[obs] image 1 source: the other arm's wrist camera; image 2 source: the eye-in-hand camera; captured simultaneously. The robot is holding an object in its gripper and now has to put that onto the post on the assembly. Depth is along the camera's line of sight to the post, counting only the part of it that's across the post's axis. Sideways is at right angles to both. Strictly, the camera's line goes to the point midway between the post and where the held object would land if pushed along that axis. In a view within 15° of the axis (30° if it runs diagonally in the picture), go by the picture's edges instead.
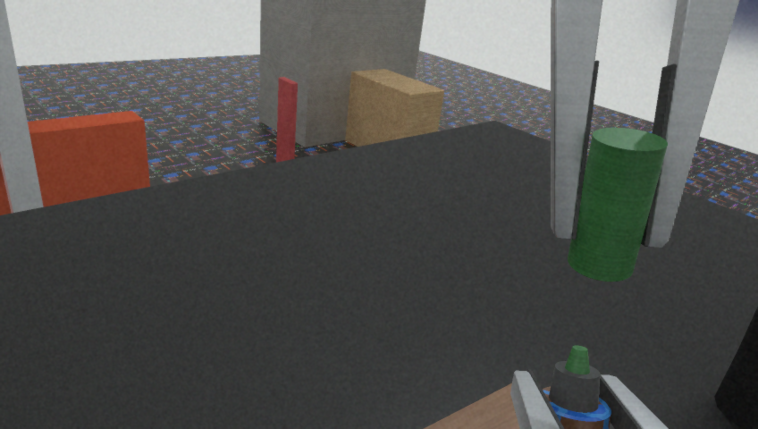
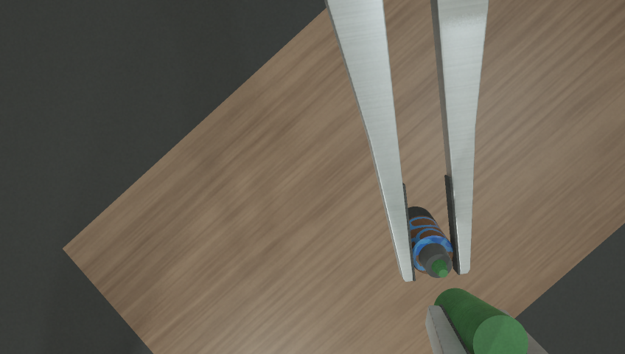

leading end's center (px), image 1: (599, 264)
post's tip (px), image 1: (580, 348)
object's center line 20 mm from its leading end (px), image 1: (616, 193)
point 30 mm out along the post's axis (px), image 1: (594, 233)
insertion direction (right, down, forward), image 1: [-0.07, 0.99, 0.14]
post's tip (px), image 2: (443, 273)
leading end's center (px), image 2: (454, 310)
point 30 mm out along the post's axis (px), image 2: (471, 320)
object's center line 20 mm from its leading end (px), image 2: (479, 328)
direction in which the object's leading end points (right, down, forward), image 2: [-0.05, 0.02, 1.00]
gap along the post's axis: 22 mm
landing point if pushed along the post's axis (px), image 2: (436, 277)
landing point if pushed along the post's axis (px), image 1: (588, 346)

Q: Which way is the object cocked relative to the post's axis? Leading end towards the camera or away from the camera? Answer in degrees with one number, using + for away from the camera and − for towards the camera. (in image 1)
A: 19

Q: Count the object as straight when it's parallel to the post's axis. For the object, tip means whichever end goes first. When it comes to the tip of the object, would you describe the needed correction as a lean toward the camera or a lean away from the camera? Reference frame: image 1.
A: Toward

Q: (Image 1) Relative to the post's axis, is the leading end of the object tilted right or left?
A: left

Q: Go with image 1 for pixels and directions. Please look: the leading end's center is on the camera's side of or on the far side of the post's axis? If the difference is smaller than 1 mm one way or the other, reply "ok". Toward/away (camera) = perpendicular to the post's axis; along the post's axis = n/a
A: far side
